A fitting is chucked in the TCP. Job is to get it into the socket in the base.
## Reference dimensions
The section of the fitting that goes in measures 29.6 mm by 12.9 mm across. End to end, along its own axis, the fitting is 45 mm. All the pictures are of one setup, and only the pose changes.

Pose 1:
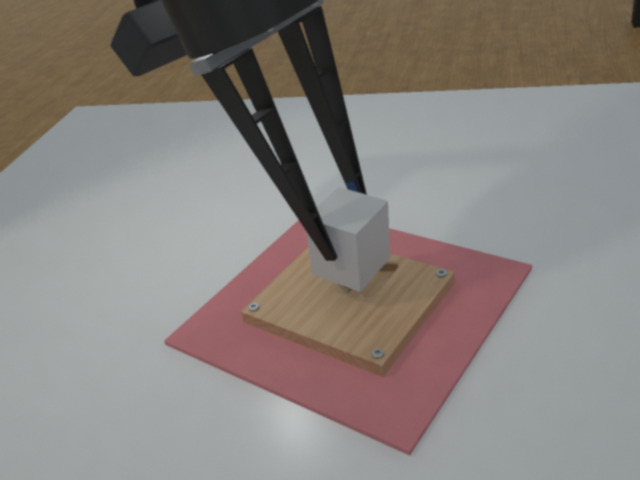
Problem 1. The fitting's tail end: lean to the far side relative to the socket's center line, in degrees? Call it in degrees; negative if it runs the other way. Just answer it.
-2

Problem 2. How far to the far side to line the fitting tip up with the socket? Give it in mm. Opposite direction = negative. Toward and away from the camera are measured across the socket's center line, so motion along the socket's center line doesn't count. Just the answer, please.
6

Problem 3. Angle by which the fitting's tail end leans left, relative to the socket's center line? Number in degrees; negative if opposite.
-3
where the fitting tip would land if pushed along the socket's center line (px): (353, 286)
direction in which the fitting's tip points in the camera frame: [0.09, 0.79, 0.60]
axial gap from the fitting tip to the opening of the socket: 8 mm

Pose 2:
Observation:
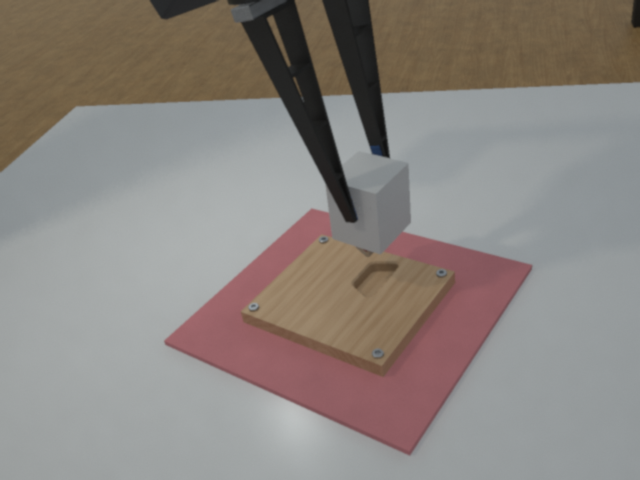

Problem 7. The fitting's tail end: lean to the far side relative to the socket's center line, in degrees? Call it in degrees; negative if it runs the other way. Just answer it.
-1

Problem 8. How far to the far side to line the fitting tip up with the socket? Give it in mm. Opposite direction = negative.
-3

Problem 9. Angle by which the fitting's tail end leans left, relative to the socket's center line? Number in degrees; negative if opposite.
-2
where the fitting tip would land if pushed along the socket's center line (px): (376, 272)
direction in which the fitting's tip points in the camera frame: [0.11, 0.80, 0.59]
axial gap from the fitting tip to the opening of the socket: 23 mm

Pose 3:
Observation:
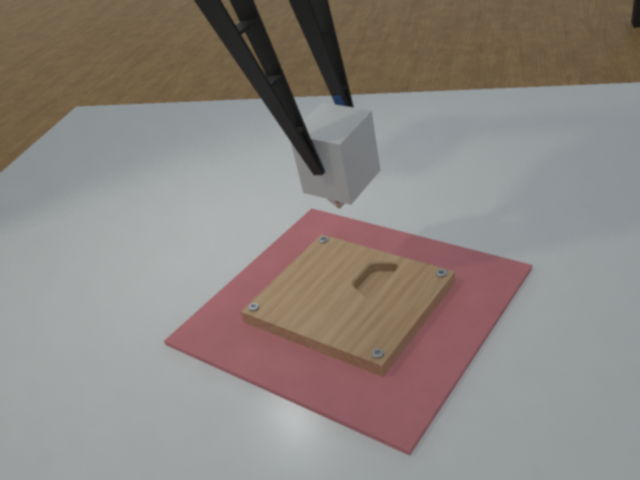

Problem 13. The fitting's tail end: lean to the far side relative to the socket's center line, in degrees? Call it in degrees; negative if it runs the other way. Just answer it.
-5

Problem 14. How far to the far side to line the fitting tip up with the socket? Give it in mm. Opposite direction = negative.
-20

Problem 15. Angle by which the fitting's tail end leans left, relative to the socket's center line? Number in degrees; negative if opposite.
2
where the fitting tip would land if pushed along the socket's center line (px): (353, 257)
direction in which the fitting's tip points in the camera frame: [0.18, 0.75, 0.64]
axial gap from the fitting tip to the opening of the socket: 47 mm

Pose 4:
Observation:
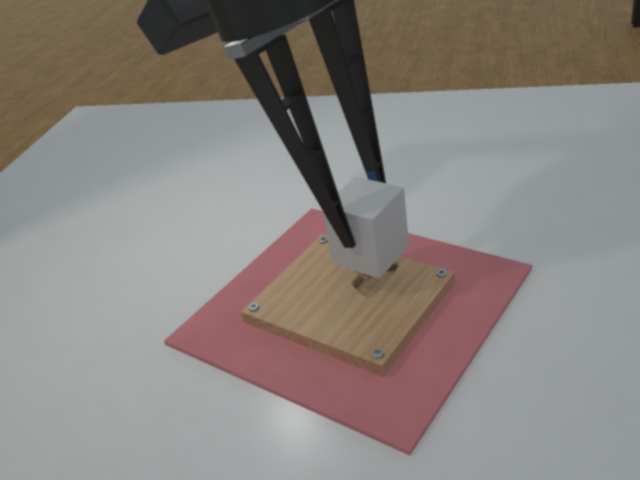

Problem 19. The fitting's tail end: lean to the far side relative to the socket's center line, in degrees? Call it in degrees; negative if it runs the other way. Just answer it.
0

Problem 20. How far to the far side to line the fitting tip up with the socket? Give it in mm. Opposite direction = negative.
0

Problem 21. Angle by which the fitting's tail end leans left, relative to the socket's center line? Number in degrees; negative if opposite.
0
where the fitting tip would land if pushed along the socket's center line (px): (373, 276)
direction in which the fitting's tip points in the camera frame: [0.15, 0.81, 0.57]
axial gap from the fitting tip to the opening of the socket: 9 mm

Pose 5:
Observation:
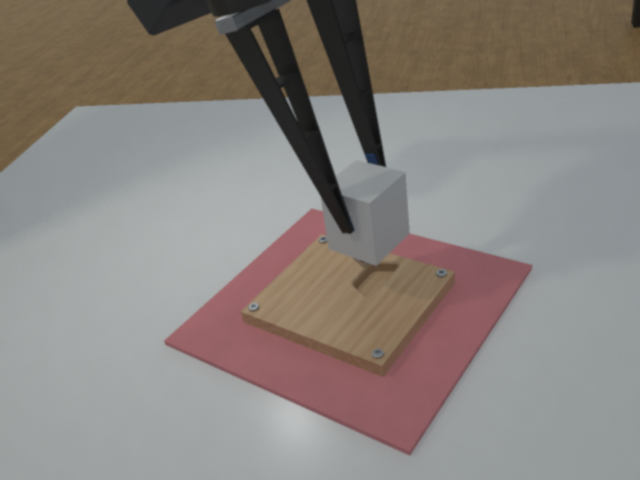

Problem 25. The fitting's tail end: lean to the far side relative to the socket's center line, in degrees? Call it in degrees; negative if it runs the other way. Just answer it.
0

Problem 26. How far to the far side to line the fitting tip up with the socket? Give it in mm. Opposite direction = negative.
6

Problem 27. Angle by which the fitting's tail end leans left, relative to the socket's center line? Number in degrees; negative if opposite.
-1
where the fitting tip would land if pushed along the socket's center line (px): (374, 283)
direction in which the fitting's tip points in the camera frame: [0.13, 0.81, 0.57]
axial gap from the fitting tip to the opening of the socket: 22 mm

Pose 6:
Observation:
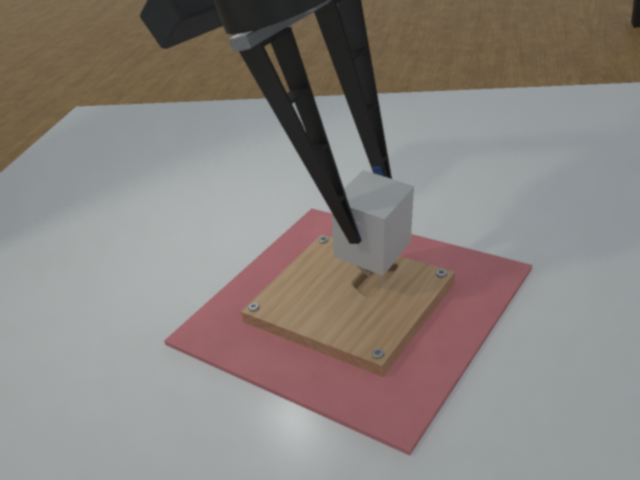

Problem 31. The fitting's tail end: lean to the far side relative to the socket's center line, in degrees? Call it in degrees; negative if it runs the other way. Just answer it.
-4

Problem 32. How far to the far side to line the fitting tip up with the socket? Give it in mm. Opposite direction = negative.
0

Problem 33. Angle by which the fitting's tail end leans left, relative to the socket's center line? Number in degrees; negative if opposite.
-6
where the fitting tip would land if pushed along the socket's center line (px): (374, 276)
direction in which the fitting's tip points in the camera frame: [0.04, 0.77, 0.64]
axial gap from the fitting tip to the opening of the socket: 13 mm

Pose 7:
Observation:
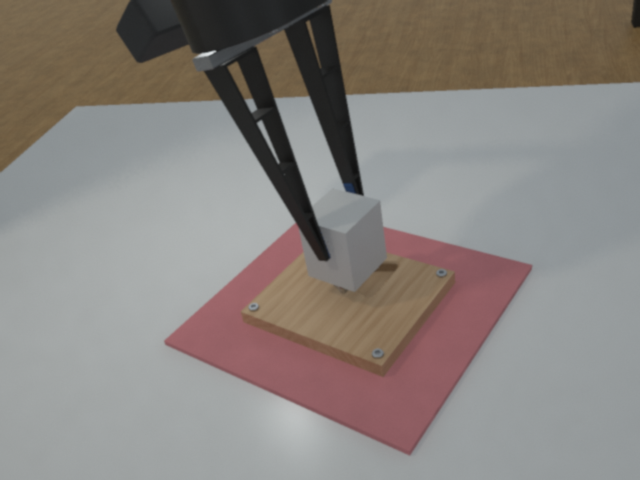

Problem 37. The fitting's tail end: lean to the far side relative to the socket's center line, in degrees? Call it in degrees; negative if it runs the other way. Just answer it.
0

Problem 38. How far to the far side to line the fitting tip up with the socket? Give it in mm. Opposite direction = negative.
6

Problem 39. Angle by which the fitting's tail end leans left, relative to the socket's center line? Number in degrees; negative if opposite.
0
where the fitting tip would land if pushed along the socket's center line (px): (351, 286)
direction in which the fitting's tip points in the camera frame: [0.15, 0.81, 0.57]
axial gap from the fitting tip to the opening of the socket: 7 mm

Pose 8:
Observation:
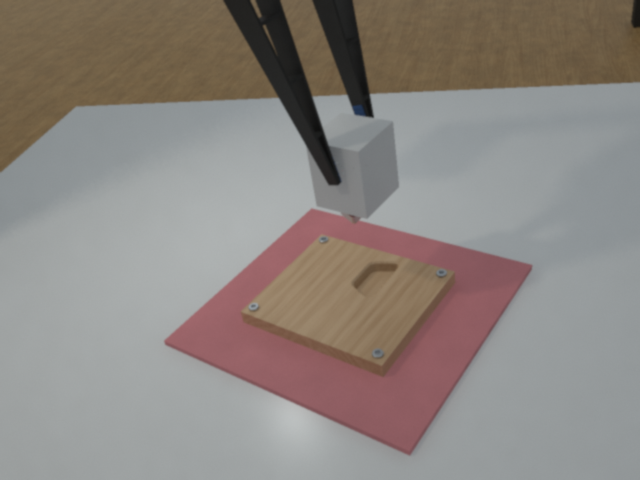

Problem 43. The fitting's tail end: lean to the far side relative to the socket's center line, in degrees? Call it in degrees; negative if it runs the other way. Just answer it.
0

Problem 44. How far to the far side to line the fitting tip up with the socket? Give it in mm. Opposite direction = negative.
2

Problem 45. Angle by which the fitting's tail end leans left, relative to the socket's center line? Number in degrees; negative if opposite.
0
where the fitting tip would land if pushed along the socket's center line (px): (369, 279)
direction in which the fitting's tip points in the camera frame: [0.15, 0.81, 0.57]
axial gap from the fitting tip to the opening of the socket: 49 mm
